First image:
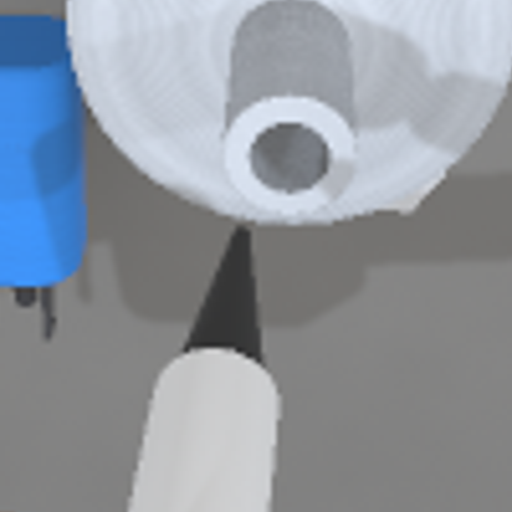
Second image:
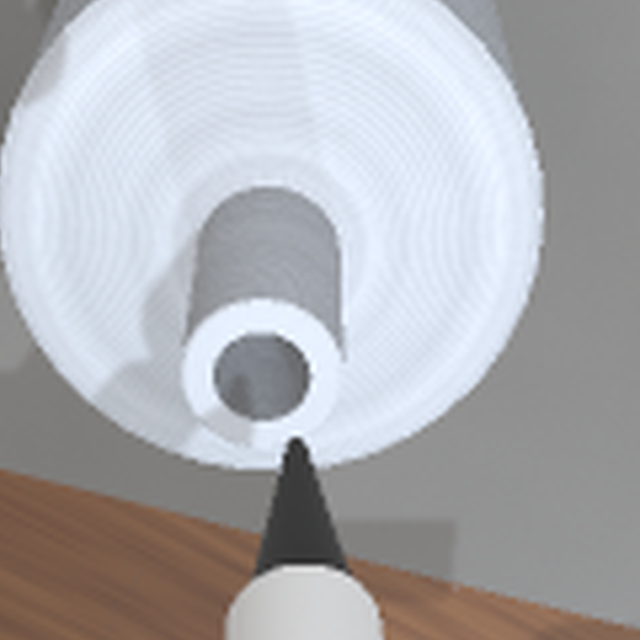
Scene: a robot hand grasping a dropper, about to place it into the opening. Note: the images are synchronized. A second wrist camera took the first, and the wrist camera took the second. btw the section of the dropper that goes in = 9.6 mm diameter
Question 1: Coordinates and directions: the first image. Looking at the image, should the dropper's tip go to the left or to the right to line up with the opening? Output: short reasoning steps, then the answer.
Tip at x=241, y=233, opening at x=289, y=158
Gap along the axis ≈ 23.9 mm
Pushed straight in, it lands at x=248, y=135
Its miss has a component of 42.4 px to the left
Scale that way ≈ 7.9 px/mm
Offset = 42.4 / 7.9 = 5.4 mm
So: right

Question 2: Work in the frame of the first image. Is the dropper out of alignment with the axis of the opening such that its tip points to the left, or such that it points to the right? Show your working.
Tip at x=241, y=233
30 mm back along its center line: x=218, y=387
If it were straight, that would be at x=231, y=393
The difference has a component of 13.4 px to the left
At about 10.27 px/mm, that's 13.4 / 10.27 = 1.3 mm
Its rear end leans asin(1.3 / 30) = 2° that way, so its tip points to the right
So: right

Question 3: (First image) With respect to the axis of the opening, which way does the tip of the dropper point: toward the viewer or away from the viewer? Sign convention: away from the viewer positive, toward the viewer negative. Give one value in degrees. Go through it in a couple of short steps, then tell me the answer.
Tip at x=241, y=233
30 mm back along its center line: x=218, y=387
If it were straight, that would be at x=231, y=393
The difference has a component of 5.1 px toward the viewer
At about 8.47 px/mm, that's 5.1 / 8.47 = 0.6 mm
Its rear end leans asin(0.6 / 30) = 1° that way, so its tip points away from the viewer
So: 1

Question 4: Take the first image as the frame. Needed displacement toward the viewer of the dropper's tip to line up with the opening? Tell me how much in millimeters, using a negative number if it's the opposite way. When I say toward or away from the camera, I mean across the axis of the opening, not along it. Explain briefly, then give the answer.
The first image: tip at x=241, y=233, opening at x=289, y=158
The second image: tip at x=296, y=446, opening at x=262, y=377
Let g be the gap along the axis, d the offset away from the first image's camera, and s the offset to the right in the first image
s ≈ -5.4 mm
In the first image it looks 8.6 mm out along the axis: 0.48 g + 0.88 d + 0.02 s = 8.6
In the second image it looks 3.5 mm across the axis (right is positive): -0.99 d - 0.1 s = 3.5
Solving: g = 23.6 mm, d = -3.0 mm
So: -3.0
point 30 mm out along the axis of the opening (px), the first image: x=287, y=287
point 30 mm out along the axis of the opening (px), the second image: x=253, y=524
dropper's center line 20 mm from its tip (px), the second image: x=300, y=553
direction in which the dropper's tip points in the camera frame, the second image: [-0.03, -0.57, 0.82]
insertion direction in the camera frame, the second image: [0.00, -0.60, 0.80]
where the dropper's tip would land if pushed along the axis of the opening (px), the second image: x=298, y=335

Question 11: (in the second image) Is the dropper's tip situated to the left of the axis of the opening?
no
